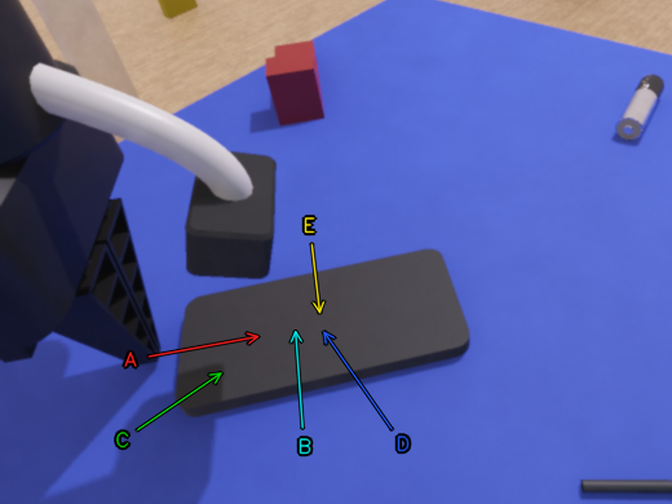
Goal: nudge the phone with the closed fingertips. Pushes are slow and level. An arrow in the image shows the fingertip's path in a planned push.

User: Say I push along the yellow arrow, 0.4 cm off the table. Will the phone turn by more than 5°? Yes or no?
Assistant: No
